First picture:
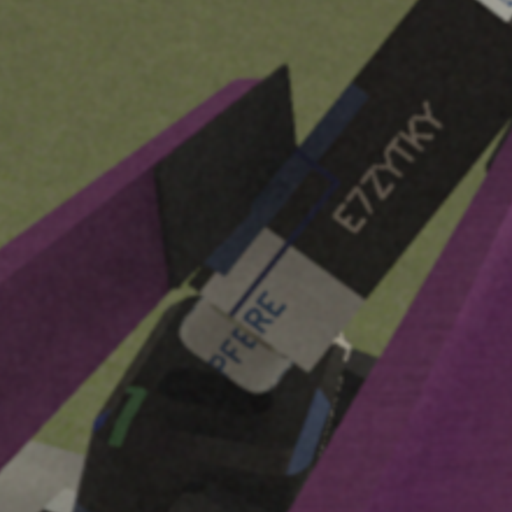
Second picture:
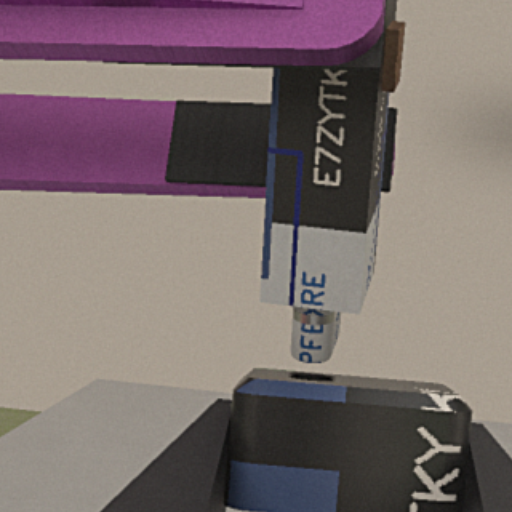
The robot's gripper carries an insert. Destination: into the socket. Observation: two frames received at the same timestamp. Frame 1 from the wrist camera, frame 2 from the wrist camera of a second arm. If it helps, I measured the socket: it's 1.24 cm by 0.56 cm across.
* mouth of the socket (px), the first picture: (216, 390)
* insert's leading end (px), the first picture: (226, 357)
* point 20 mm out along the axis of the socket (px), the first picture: (258, 229)
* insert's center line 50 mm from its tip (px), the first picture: (503, 13)
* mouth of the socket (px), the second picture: (312, 376)
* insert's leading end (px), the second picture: (315, 344)
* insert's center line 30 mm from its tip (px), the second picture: (331, 114)
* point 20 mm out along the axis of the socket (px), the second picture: (325, 223)
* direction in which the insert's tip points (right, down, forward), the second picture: [-0.06, 0.90, 0.43]
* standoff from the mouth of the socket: 4 mm
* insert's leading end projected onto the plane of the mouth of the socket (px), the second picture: (312, 376)
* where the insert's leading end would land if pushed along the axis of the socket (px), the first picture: (217, 390)
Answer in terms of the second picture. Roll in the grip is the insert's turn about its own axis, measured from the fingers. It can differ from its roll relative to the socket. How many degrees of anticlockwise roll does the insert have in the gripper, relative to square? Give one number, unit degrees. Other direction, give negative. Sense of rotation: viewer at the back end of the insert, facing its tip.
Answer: 2
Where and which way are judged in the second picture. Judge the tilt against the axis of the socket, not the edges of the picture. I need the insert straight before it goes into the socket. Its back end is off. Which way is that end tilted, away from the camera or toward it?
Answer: Toward the camera.
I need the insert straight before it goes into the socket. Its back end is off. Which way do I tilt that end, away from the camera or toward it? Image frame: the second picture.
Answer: Away from the camera.
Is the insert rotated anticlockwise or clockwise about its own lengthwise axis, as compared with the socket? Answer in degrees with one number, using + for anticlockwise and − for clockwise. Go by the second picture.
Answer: -8
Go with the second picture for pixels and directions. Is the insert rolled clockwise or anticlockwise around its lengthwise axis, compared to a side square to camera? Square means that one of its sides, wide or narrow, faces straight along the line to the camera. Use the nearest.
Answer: clockwise
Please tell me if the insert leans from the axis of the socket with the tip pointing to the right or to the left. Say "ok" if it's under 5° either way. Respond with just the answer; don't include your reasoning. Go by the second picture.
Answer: ok
